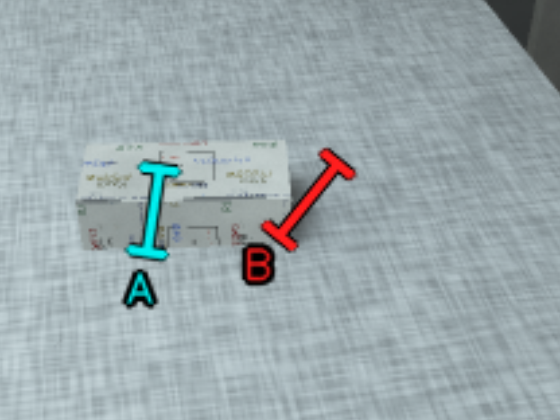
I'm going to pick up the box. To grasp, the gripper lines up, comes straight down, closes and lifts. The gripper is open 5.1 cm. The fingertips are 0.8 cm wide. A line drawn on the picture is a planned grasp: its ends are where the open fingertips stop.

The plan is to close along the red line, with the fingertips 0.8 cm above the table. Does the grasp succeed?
No
